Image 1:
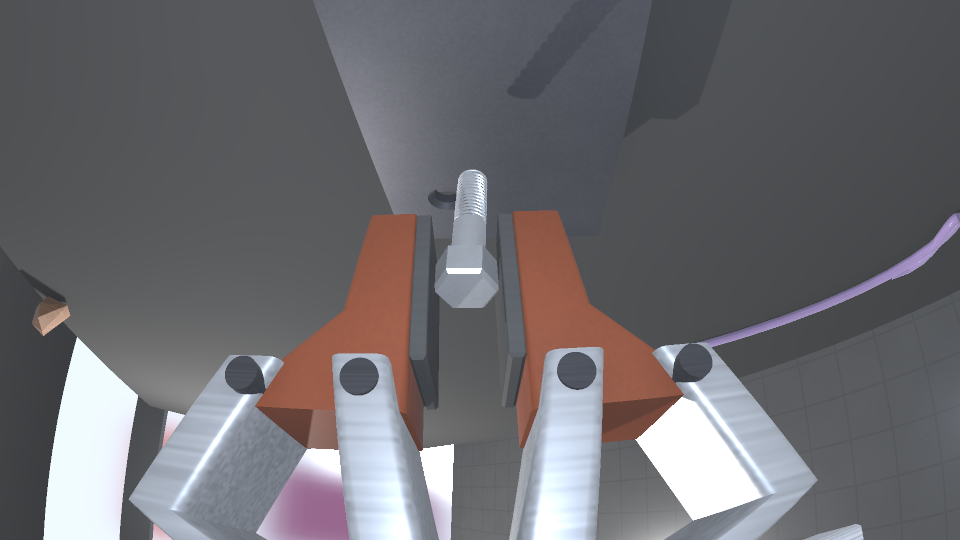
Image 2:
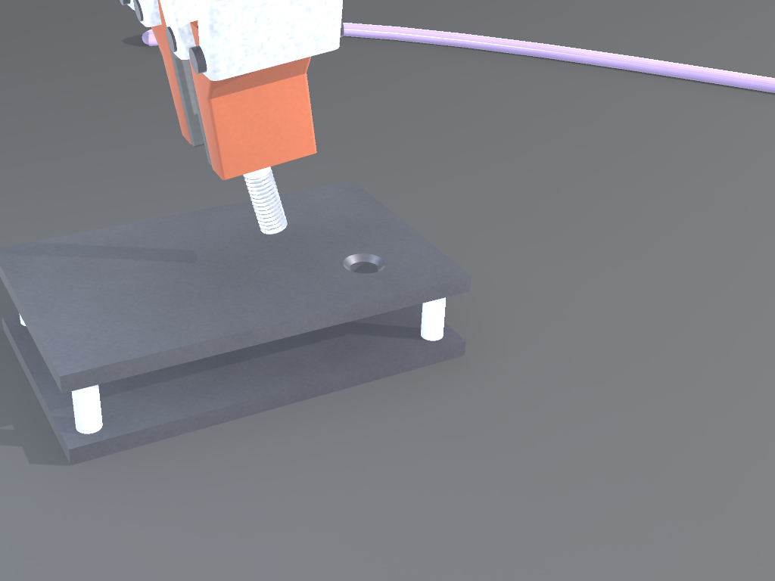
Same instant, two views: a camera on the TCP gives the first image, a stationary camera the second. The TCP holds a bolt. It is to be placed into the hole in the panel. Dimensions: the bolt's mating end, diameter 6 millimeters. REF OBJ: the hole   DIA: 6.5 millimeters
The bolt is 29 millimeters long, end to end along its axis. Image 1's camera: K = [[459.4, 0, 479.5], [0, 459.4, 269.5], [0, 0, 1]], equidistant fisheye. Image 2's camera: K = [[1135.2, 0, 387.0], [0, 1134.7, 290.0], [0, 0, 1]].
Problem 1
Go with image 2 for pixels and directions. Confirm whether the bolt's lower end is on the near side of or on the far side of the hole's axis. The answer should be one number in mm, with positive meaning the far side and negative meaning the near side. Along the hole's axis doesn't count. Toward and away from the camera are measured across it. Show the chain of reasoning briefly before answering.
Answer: Image 2: leading end at [274, 227], hole at [364, 263]
Image 1: leading end at [472, 180], hole at [446, 199]
Let g be the gap along the axis, d the offset away from image 2's camera, and s the offset to the right in image 2
s ≈ -19.4 mm
In image 2 it looks 7.0 mm out along the axis: 0.88 g + 0.47 d + 0.02 s = 7.0
In image 1 it looks 4.9 mm across the axis (right is positive): 0.96 d - 0.28 s = 4.9
Solving: g = 8.7 mm, d = -0.6 mm
=> -0.6
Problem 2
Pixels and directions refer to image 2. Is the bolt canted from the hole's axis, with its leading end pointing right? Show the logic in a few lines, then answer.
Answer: Leading end at [274, 227]
10 mm back along its center line: [262, 187]
If it were straight, that would be at [273, 183]
The difference has a component of 11.6 px left
At about 4.85 px/mm, that's 11.6 / 4.85 = 2.4 mm
Its tail end leans asin(2.4 / 10) = 14° that way, so its leading end points right
=> yes
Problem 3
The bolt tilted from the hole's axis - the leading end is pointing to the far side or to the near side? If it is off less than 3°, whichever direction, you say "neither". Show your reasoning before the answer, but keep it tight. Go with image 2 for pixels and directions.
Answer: Leading end at [274, 227]
10 mm back along its center line: [262, 187]
If it were straight, that would be at [273, 183]
The difference has a component of 2.0 px to the near side
At about 2.01 px/mm, that's 2.0 / 2.01 = 1.0 mm
Its tail end leans asin(1.0 / 10) = 6° that way, so its leading end points to the far side
=> far side
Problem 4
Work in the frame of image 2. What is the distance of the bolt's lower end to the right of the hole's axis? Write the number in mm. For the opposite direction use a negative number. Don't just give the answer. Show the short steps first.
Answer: Leading end at [274, 227], hole at [364, 263]
Gap along the axis ≈ 8.7 mm
Pushed straight in, it lands at [274, 263]
Its miss has a component of 89.8 px left
Scale that way ≈ 4.63 px/mm
Offset = 89.8 / 4.63 = 19.4 mm
=> -19.4
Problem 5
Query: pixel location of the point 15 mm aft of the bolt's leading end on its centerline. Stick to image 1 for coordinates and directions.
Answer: [469, 230]
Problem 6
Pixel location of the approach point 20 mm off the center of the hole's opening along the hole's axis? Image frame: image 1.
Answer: [441, 271]
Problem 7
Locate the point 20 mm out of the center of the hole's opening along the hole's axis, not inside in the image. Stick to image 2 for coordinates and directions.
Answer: [367, 179]
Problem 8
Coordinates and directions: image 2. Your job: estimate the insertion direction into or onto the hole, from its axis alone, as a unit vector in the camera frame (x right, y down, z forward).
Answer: [-0.04, 0.87, 0.49]
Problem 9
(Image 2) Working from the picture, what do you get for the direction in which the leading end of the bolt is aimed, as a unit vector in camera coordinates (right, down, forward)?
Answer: [0.20, 0.79, 0.58]
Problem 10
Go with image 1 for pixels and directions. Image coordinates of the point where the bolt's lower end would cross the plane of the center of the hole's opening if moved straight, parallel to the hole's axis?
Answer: [474, 148]
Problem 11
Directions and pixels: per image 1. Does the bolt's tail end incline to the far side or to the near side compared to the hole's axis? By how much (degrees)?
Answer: near side, 15°
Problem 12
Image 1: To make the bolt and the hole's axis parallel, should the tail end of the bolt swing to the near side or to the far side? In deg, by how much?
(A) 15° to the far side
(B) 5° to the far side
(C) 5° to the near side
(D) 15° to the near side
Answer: A
